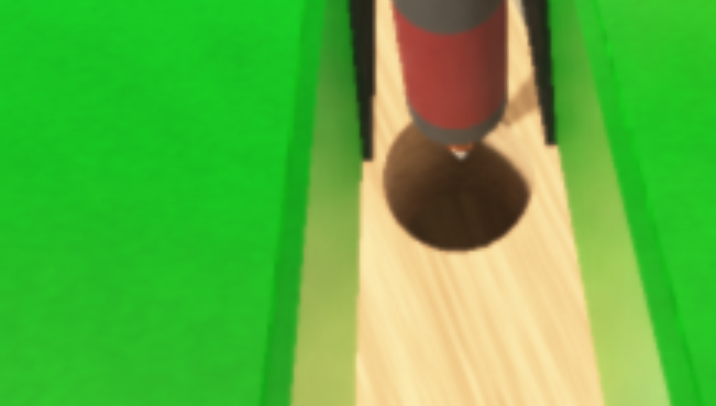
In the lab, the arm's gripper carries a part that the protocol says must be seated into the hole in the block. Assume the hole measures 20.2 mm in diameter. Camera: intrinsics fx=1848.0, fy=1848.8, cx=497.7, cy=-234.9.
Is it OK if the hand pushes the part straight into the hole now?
Yes. It's lined up and straight, so push it straight in.
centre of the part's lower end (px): (461, 152)
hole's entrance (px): (458, 176)
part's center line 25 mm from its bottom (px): (456, 90)
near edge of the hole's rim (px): (464, 252)
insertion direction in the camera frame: [0.00, 0.49, 0.87]
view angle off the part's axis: 17°
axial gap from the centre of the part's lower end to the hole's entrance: 0.40 cm
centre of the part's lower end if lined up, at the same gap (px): (457, 168)
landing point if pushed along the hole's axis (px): (462, 161)
